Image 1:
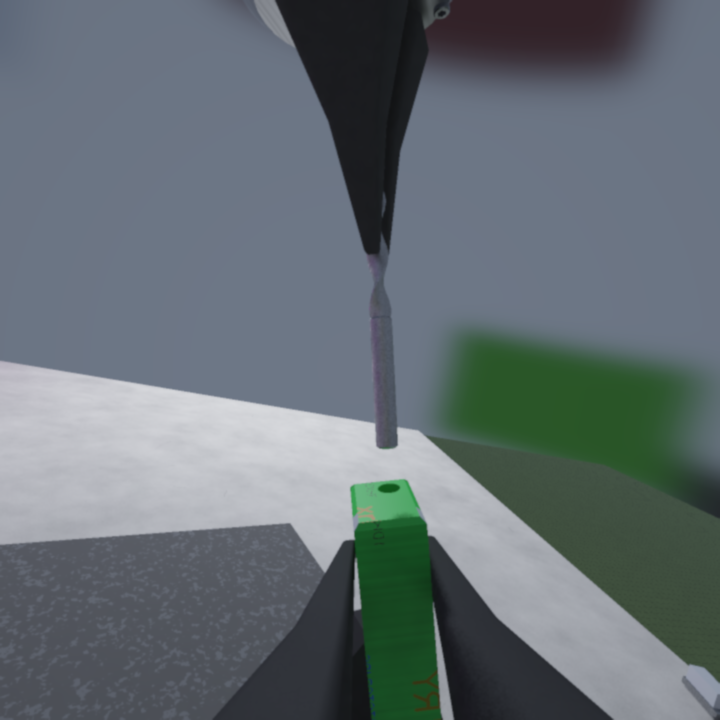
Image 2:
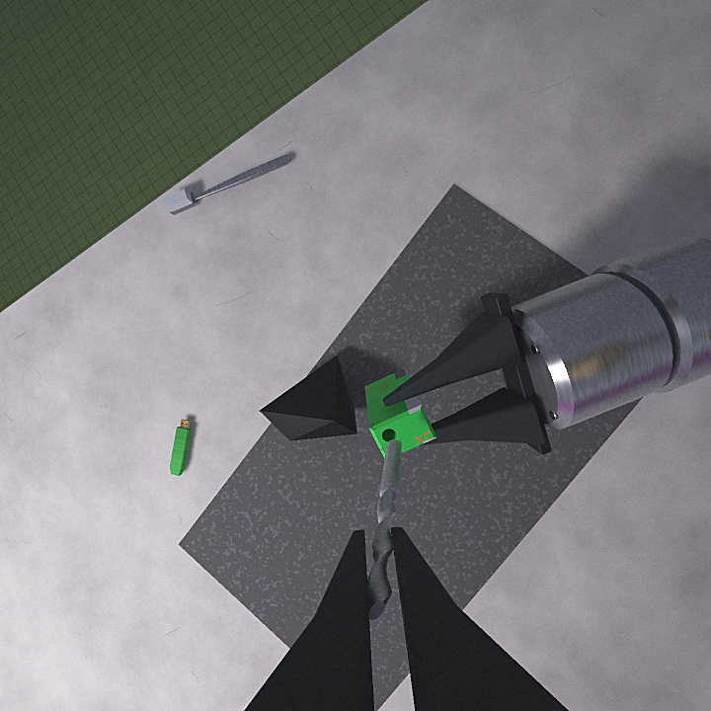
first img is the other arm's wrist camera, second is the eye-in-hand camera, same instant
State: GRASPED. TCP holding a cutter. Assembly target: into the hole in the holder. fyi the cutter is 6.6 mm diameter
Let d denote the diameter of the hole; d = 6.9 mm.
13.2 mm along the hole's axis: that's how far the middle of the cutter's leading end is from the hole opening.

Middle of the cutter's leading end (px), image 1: [387, 447]
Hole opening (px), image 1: [388, 488]
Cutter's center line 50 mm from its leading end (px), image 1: [378, 279]
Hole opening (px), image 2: [389, 435]
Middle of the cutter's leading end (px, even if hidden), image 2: [394, 445]
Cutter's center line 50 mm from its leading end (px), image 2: [386, 515]
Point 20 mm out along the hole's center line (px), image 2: [393, 454]
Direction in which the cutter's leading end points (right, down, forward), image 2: [0.15, -0.25, 0.95]
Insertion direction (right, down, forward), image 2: [0.01, -0.24, 0.97]
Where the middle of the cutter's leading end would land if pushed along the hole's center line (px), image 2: [391, 433]
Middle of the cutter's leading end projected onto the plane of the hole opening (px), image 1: [390, 490]
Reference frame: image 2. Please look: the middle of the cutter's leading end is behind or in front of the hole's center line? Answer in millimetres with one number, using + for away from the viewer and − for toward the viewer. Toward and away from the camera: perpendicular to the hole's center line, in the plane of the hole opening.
-0.7
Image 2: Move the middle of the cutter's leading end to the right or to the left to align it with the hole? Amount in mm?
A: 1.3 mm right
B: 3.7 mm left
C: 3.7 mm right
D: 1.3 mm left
D
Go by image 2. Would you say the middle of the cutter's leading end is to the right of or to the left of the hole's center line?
Right
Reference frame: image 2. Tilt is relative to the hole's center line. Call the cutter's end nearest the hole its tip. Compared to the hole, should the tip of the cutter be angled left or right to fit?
Left.
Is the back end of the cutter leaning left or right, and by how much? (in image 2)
Left, 9°
